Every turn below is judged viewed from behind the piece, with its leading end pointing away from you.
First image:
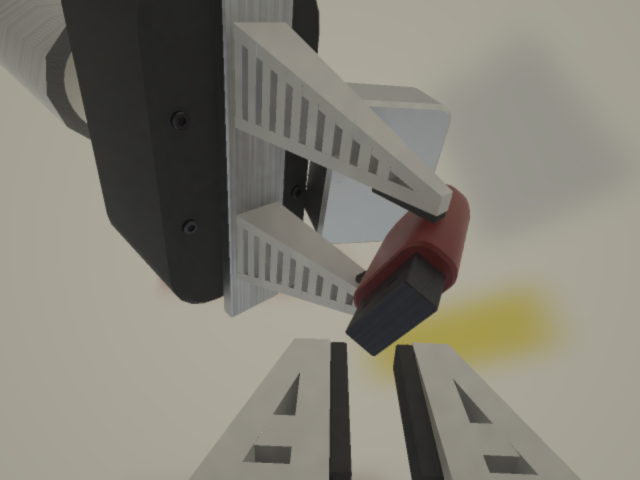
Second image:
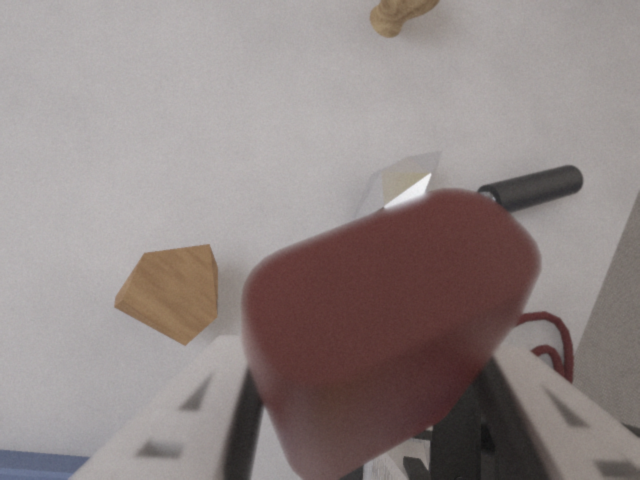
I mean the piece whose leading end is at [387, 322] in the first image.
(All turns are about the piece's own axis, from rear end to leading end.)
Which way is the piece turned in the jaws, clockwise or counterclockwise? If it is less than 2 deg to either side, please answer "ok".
counterclockwise
